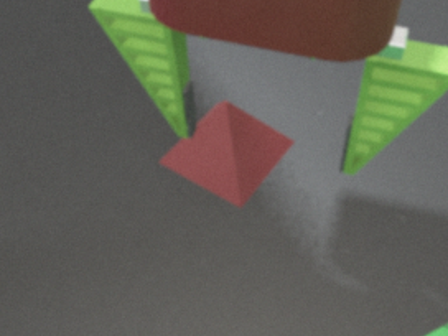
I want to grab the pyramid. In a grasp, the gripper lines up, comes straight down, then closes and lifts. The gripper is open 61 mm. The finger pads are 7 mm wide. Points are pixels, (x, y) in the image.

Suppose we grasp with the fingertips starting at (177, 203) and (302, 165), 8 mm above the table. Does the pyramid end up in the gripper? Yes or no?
No
